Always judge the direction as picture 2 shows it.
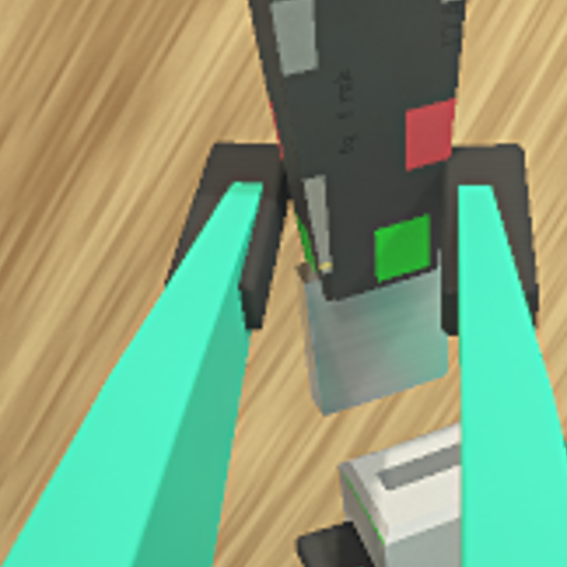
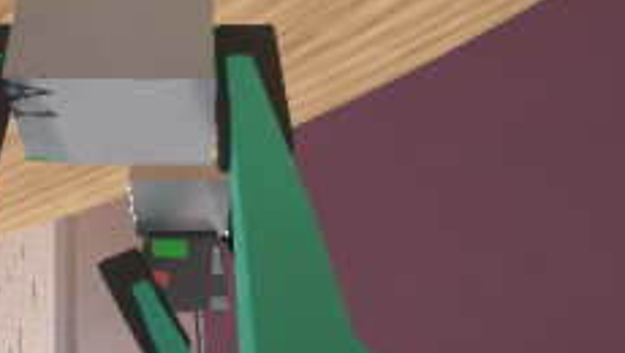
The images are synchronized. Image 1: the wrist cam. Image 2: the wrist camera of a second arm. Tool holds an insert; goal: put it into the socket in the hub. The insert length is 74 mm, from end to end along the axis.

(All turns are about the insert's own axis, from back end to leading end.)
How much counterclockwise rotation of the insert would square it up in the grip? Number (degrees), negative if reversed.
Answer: 27

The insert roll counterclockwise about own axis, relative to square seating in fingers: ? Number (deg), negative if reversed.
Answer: -27

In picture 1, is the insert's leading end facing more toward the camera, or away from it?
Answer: Away
